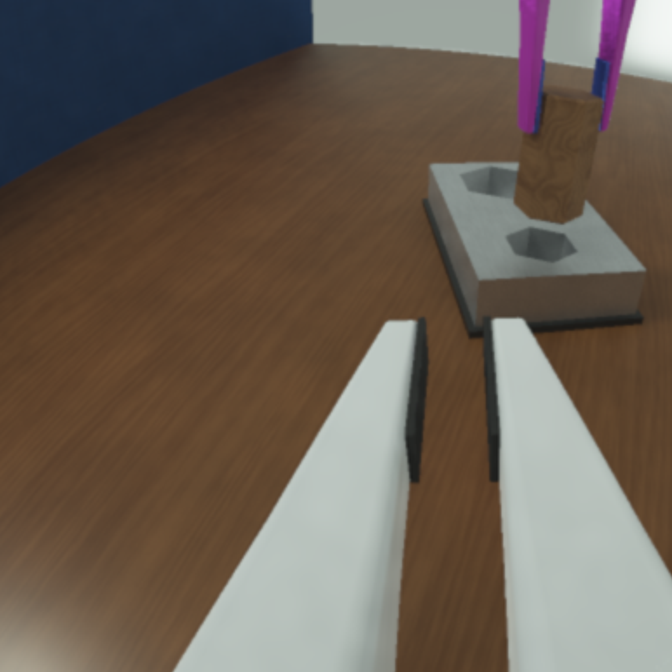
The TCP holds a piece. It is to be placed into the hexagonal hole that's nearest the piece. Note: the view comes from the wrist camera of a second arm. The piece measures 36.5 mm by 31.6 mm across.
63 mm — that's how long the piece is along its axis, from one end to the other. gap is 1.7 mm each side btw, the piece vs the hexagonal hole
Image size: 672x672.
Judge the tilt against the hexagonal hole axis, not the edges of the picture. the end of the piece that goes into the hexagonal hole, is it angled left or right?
left
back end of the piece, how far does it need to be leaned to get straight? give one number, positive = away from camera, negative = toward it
-3°
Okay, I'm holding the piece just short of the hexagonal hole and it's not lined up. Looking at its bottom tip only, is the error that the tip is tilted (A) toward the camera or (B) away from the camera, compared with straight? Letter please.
A
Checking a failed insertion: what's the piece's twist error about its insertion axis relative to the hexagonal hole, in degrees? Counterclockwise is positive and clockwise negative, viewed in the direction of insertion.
8°
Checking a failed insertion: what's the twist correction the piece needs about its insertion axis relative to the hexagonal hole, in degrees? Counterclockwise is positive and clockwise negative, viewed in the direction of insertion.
-8°
